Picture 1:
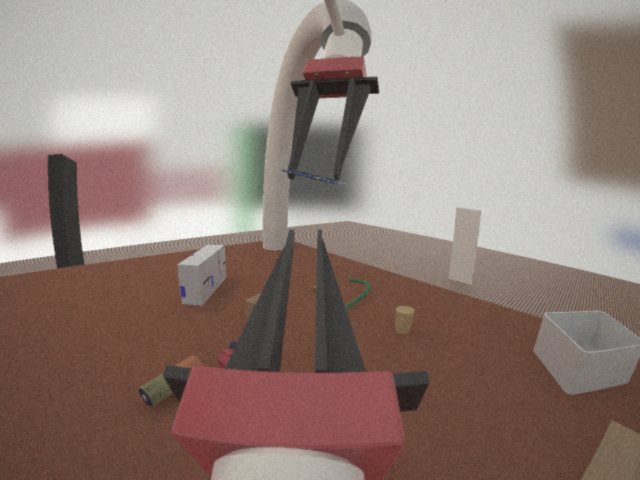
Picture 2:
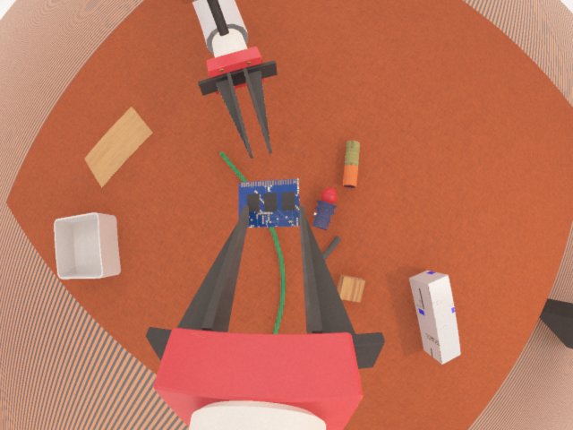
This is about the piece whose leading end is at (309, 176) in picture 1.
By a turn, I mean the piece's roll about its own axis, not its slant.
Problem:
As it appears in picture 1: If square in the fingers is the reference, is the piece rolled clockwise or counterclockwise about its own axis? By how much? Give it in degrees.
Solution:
12 deg clockwise
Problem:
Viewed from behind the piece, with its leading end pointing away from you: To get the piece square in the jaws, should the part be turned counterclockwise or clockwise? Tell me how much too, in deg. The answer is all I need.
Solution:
12 deg clockwise
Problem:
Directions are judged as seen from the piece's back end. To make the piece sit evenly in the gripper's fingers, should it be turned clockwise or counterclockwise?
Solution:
Clockwise
